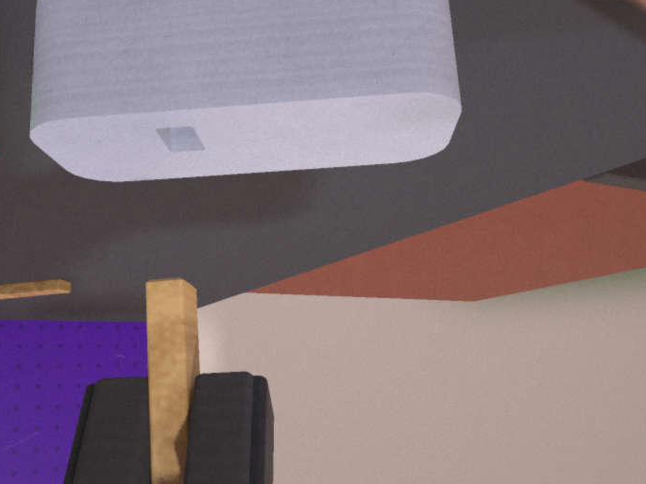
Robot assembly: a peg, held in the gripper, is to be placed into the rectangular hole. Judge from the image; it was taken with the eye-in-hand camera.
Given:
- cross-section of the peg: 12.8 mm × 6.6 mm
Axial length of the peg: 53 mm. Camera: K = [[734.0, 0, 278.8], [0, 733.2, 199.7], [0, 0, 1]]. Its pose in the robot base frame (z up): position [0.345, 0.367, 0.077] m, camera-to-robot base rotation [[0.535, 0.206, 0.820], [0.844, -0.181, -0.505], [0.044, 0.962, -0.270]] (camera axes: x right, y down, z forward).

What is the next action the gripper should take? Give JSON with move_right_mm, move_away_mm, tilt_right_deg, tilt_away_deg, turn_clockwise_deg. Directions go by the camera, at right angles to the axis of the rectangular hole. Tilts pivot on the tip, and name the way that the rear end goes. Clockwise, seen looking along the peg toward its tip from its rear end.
{"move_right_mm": 1.9, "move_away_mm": 1.1, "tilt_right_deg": -2, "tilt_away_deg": 0, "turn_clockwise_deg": 0}
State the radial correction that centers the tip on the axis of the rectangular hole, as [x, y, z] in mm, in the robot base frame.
[2.1, 0.7, 0.0]
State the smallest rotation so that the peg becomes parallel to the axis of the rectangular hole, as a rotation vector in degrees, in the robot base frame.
[1, -2, 0]
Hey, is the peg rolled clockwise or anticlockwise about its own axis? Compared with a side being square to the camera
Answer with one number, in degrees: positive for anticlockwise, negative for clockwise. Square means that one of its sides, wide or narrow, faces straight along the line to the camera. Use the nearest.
12.6
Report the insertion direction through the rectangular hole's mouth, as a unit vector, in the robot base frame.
[0.00, 0.00, -1.00]
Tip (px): (171, 283)
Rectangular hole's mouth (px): (181, 139)
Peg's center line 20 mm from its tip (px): (176, 398)
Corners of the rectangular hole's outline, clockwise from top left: (154, 128), (192, 125), (205, 150), (170, 152)
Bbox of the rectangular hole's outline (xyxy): [154, 125, 205, 152]
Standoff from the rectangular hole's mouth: 27.8 mm
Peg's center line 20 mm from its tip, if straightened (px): (172, 399)
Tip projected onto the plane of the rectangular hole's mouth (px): (171, 137)
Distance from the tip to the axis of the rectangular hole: 2.2 mm
